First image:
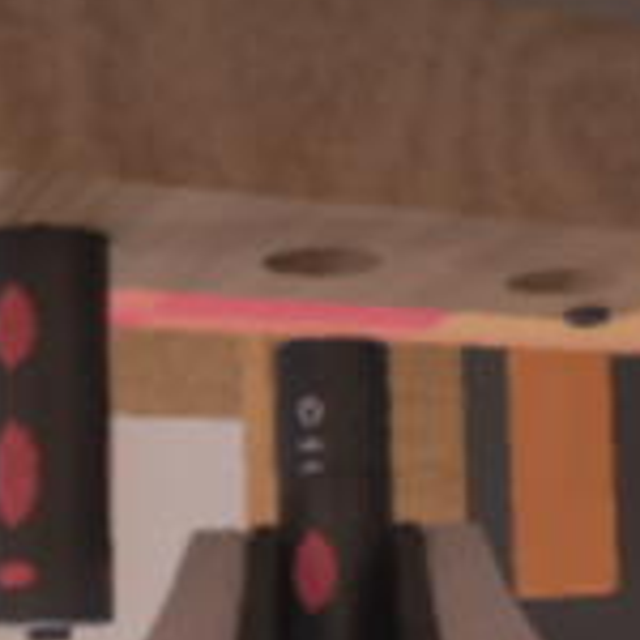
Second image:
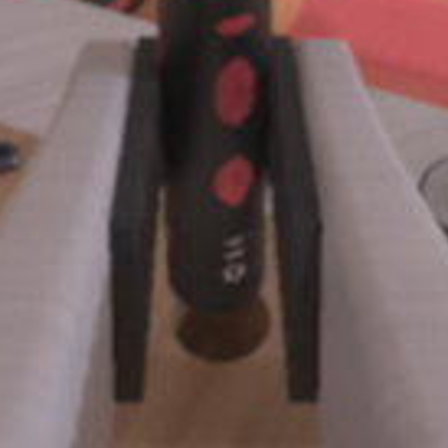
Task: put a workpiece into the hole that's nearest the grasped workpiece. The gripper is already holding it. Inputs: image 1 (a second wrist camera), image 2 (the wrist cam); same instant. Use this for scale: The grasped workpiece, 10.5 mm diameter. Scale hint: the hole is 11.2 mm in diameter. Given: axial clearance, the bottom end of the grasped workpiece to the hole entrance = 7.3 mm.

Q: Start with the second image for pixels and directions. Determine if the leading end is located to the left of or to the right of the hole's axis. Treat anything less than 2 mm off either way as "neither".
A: neither
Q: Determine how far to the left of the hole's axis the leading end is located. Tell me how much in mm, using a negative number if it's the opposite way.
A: 1
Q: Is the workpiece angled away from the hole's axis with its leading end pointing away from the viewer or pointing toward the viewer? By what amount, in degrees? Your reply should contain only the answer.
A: 0 deg
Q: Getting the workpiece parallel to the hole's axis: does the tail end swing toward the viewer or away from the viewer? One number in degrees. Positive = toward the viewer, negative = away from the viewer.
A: 0
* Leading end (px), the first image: [330, 344]
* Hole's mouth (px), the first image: [322, 262]
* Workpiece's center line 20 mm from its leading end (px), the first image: [336, 570]
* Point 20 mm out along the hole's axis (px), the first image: [327, 487]
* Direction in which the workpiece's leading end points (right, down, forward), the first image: [-0.03, -1.00, 0.08]
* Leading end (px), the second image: [215, 275]
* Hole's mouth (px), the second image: [220, 319]
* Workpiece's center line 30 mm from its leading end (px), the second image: [214, 70]
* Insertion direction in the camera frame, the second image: [0.02, 0.78, 0.62]
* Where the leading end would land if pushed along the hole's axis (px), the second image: [215, 317]
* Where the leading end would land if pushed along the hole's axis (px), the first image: [328, 263]
